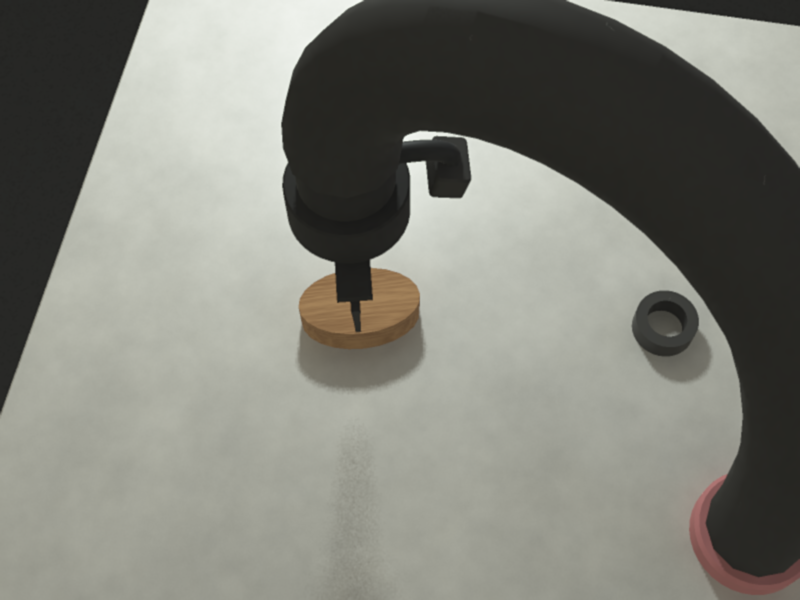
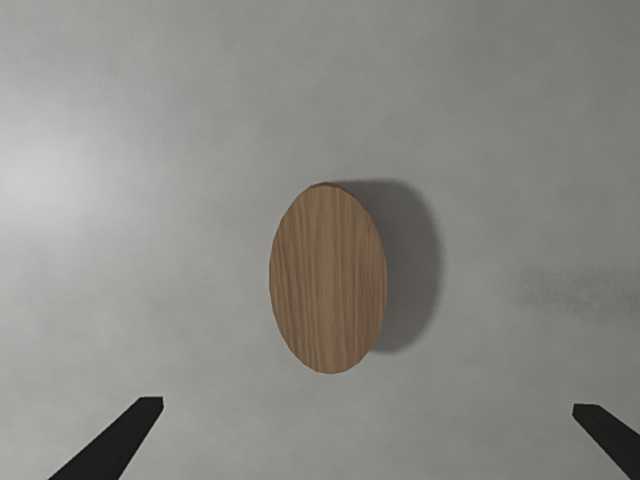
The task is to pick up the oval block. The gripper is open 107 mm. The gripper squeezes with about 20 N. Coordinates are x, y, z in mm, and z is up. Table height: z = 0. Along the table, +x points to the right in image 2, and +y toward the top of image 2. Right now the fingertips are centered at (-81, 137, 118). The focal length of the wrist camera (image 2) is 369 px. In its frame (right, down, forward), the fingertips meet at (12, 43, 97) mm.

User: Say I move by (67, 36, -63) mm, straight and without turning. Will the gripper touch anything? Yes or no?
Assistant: No
